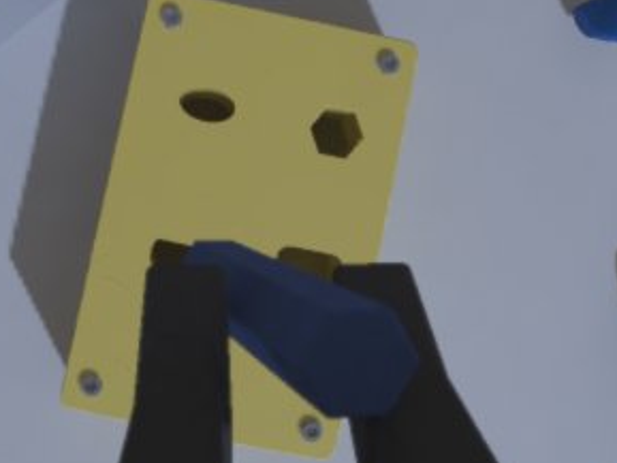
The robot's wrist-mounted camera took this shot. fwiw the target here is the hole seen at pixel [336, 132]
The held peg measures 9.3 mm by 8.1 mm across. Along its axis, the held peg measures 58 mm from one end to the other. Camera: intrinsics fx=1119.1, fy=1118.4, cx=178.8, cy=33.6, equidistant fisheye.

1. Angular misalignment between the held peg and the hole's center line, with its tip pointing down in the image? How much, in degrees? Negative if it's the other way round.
-3
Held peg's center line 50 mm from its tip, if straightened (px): (228, 311)
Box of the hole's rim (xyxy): [311, 107, 362, 157]
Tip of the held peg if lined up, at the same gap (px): (418, 91)

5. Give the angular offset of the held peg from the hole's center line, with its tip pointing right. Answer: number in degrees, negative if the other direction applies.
-9
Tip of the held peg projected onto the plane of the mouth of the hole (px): (202, 248)
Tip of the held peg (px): (212, 272)
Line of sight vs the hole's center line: 9 degrees

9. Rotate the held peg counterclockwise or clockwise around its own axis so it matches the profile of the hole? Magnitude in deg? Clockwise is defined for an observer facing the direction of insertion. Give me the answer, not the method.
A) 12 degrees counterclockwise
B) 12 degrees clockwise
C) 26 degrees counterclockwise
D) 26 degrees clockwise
B

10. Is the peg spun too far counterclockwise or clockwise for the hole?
Counterclockwise

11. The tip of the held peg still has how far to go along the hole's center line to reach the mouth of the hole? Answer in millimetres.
Hard to tell from nearly end-on: roughly 64 to 87 mm. A side view would settle it.
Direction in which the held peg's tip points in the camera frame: [-0.16, 0.09, 0.98]
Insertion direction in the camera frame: [0.01, 0.15, 0.99]

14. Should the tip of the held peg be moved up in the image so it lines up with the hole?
Yes
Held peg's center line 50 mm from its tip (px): (331, 346)
